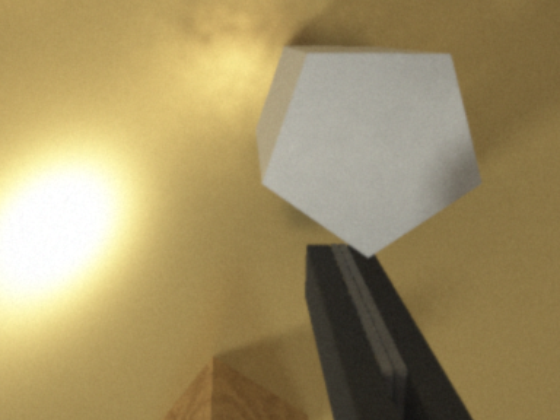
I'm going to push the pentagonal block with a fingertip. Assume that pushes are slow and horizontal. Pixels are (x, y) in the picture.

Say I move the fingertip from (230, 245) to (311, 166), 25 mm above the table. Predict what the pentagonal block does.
It slides along with almost no turn.
